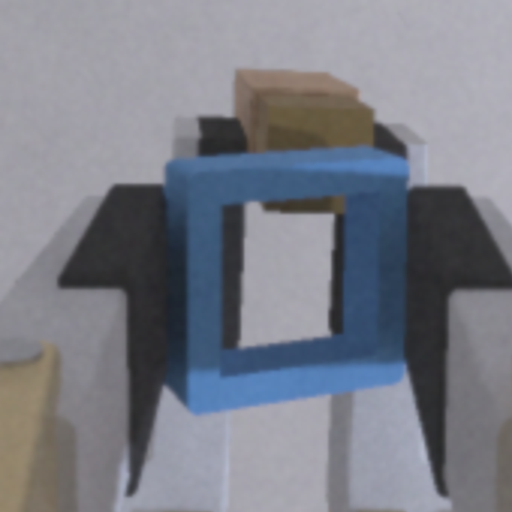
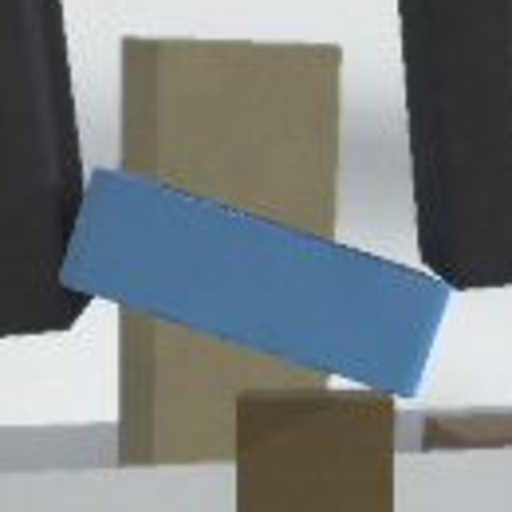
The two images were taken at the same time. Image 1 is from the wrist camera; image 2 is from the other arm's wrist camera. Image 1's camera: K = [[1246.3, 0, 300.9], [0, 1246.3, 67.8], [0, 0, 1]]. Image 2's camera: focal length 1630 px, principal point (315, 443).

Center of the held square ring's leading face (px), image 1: (271, 264)
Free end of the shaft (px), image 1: (319, 160)
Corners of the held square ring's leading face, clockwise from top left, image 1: (162, 158), (374, 145), (370, 360), (162, 390)
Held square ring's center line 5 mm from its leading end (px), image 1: (288, 274)
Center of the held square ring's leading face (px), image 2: (239, 328)
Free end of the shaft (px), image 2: (315, 393)
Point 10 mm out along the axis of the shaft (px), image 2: (315, 277)
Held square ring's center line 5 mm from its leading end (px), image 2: (258, 267)
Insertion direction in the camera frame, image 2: [0.00, 0.99, 0.11]
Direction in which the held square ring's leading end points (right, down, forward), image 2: [-0.32, 0.94, 0.13]
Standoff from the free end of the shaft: 6.2 mm
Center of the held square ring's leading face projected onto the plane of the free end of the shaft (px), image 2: (239, 405)
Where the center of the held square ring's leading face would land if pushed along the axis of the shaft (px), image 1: (266, 253)

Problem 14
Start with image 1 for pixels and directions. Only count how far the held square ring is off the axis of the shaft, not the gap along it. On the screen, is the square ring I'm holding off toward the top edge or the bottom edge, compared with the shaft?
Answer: bottom

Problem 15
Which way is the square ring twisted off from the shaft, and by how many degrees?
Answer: Counterclockwise, 2°

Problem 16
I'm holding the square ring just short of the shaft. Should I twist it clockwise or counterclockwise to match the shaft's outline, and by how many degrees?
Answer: Clockwise, 2 degrees.

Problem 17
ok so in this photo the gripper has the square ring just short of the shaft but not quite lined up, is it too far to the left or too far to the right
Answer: too far to the left

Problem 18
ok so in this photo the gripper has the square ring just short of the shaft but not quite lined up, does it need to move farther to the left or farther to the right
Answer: farther to the right

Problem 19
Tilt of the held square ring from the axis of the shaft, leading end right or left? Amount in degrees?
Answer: Left, 18°

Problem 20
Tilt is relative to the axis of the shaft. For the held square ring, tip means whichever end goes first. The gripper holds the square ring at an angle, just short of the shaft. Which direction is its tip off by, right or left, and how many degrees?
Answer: Left, 18 degrees

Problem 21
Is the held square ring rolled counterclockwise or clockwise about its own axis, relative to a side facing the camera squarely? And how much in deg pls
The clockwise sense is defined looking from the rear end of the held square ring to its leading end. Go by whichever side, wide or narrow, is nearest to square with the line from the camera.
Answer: Counterclockwise, 34°

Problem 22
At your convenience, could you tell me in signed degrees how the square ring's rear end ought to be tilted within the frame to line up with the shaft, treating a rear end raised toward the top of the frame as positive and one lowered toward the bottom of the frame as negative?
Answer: +2°

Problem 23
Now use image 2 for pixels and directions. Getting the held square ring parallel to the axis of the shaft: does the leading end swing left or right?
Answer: Right
